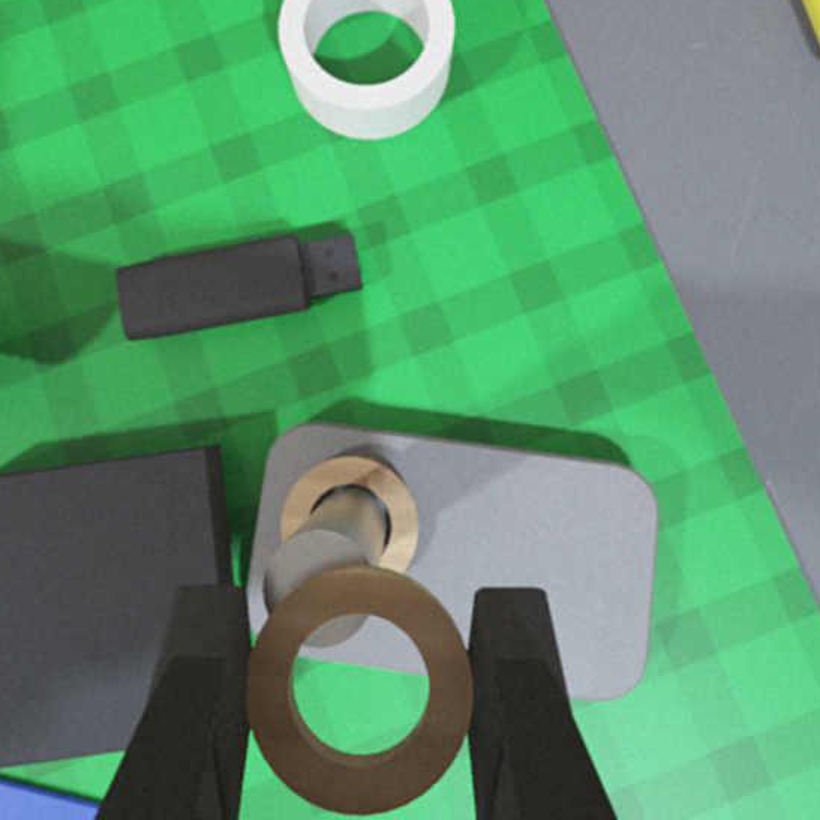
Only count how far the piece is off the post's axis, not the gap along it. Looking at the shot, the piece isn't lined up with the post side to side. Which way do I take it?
Left
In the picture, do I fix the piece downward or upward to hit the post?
Fix it upward in the picture.
